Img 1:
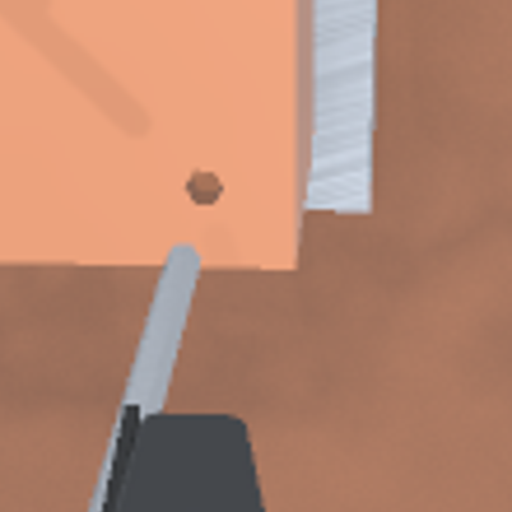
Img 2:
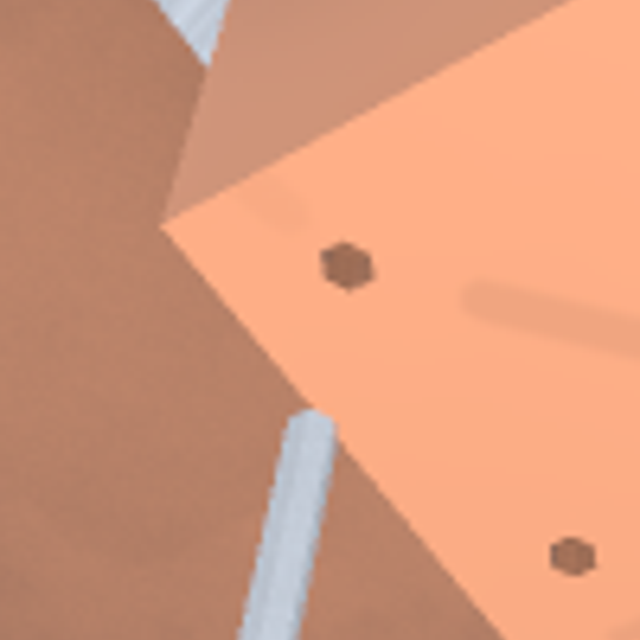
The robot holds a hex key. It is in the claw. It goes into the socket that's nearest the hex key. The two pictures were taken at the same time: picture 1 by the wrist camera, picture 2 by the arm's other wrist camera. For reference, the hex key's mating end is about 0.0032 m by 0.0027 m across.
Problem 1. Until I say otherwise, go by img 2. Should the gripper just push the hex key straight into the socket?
Yes. It's lined up and straight, so push it straight in.

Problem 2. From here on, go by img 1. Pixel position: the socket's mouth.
(204, 187)

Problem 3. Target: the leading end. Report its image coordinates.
(183, 258)

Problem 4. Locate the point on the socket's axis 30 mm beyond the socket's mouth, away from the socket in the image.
(167, 316)

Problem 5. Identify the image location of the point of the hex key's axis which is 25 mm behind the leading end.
(148, 383)

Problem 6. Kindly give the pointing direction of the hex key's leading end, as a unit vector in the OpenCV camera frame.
[0.06, -0.56, 0.83]

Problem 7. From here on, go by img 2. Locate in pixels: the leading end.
(313, 428)

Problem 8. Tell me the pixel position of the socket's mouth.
(347, 266)

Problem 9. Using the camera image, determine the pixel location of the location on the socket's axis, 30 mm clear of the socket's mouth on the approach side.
(286, 557)

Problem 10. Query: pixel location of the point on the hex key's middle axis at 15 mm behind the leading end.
(280, 585)

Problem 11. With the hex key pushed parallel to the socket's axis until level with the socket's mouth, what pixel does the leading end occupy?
(347, 266)

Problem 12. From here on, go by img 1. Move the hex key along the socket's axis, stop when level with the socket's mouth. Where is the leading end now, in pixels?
(204, 187)
